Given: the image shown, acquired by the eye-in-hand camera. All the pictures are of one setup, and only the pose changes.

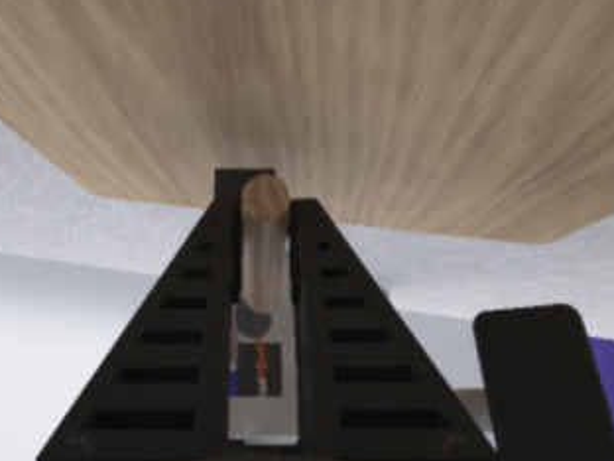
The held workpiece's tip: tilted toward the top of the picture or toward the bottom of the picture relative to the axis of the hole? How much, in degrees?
down, 7 degrees

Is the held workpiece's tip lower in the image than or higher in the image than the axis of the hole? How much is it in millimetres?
0 mm

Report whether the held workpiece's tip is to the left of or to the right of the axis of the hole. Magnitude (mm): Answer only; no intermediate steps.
right, 3 mm
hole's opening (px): (253, 316)
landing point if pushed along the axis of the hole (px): (263, 315)

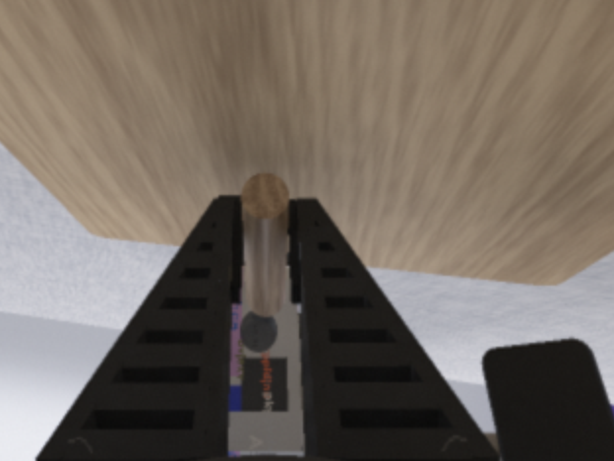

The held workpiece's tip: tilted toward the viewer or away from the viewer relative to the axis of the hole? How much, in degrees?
toward, 3 degrees

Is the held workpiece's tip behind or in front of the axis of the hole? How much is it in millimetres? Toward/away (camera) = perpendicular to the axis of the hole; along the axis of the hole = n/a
0 mm

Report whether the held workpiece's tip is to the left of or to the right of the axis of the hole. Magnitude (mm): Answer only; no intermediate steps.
right, 2 mm
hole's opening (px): (258, 330)
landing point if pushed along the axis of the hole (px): (266, 329)

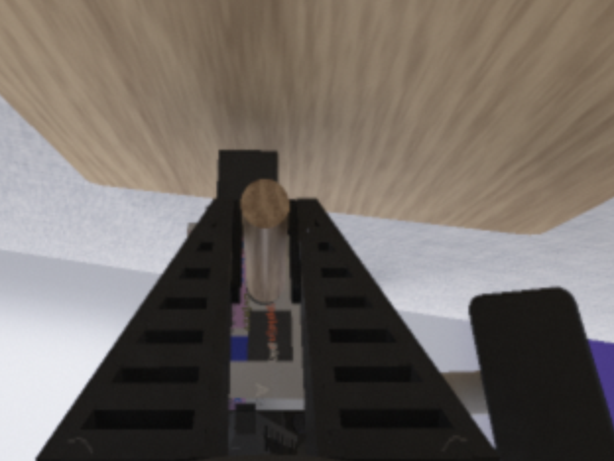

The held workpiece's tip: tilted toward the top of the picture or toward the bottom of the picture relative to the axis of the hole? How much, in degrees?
down, 2 degrees

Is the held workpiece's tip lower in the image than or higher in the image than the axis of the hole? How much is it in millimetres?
lower, 4 mm

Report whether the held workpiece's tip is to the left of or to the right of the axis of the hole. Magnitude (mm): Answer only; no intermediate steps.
0 mm
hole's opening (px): (263, 284)
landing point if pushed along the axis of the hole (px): (263, 303)

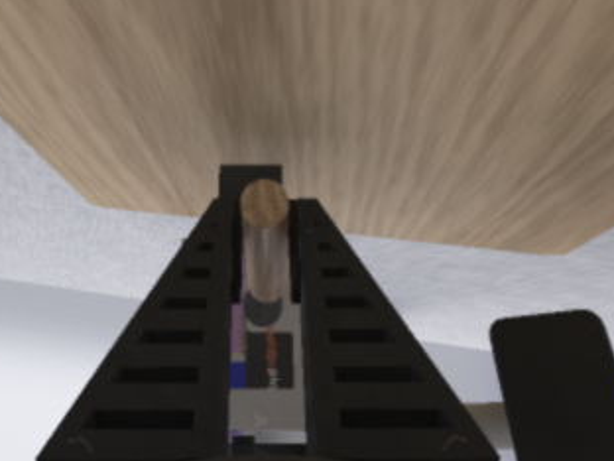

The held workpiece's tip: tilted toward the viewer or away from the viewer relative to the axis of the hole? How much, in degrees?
0 degrees

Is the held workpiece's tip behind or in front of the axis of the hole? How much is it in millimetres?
behind, 2 mm

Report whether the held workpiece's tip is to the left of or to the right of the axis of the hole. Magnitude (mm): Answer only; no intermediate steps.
right, 1 mm
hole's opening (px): (262, 304)
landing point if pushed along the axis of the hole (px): (267, 294)

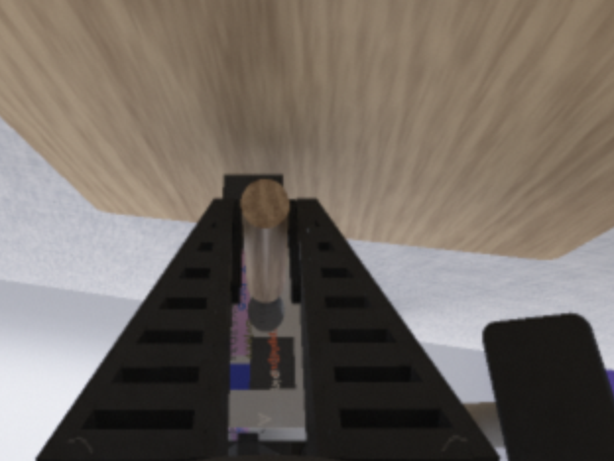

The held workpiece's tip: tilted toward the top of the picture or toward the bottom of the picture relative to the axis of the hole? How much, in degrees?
0 degrees

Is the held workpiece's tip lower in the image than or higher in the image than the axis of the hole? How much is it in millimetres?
0 mm

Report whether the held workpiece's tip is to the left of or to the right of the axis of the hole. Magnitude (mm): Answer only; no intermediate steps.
0 mm
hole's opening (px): (266, 310)
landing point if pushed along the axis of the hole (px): (266, 310)

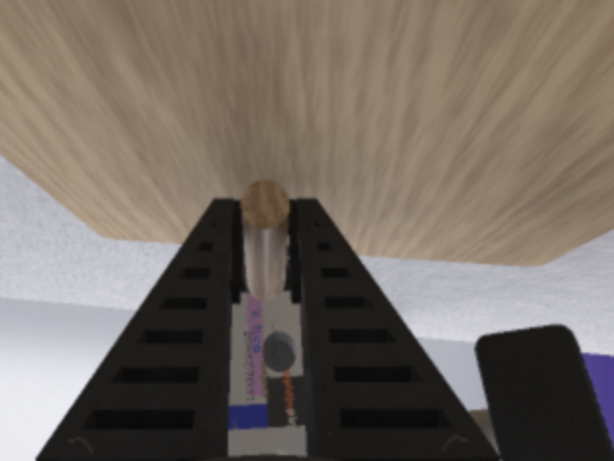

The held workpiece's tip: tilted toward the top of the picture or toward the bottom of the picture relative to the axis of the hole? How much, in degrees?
0 degrees

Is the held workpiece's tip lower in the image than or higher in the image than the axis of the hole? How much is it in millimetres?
higher, 4 mm

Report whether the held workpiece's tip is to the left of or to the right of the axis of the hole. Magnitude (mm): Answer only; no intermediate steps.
left, 4 mm
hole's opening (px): (279, 351)
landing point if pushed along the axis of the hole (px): (266, 332)

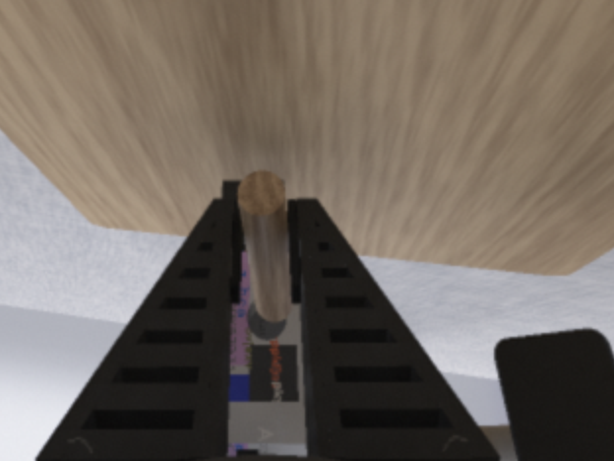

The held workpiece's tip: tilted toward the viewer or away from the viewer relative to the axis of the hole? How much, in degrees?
toward, 6 degrees

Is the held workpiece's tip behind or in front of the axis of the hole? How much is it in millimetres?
0 mm

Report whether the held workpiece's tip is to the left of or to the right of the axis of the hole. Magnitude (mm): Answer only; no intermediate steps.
right, 2 mm
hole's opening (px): (266, 317)
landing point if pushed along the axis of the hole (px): (274, 319)

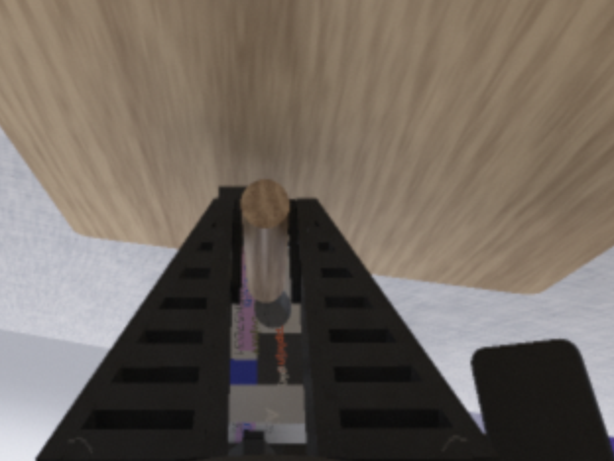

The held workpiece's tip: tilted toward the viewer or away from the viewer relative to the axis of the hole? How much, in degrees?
away, 5 degrees

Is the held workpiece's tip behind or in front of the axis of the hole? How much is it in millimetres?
in front, 2 mm

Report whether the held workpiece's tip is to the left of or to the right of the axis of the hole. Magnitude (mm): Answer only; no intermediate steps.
left, 3 mm
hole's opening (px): (272, 307)
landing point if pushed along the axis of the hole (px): (260, 314)
